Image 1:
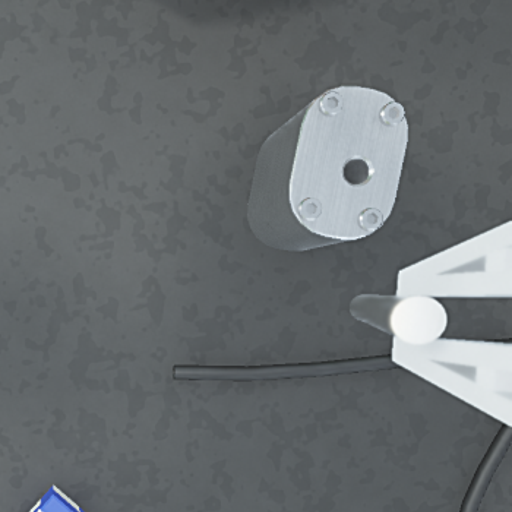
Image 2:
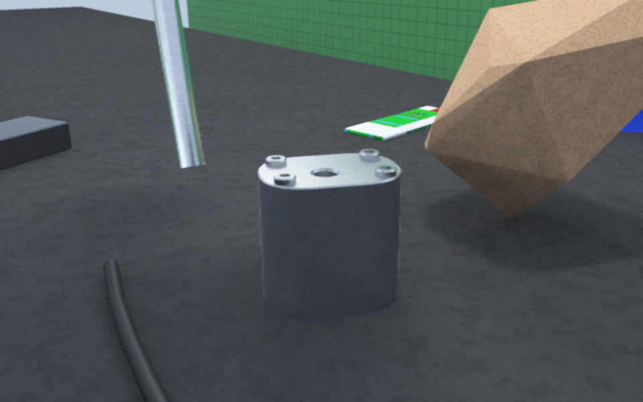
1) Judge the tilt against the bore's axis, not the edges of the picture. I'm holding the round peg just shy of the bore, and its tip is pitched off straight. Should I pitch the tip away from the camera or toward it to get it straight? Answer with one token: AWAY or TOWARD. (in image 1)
TOWARD
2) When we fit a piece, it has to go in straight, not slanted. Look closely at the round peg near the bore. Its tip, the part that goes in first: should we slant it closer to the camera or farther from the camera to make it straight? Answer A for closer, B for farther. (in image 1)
A
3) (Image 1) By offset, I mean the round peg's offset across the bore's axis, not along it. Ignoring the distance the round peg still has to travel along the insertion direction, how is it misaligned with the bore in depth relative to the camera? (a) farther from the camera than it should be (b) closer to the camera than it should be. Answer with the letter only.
b
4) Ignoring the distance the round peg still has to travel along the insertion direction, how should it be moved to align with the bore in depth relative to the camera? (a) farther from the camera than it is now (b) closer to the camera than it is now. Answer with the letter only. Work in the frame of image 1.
a
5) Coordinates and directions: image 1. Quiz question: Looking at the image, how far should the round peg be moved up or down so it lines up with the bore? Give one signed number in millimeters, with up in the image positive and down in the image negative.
+31.8 mm
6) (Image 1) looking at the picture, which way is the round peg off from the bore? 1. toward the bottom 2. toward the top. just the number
1
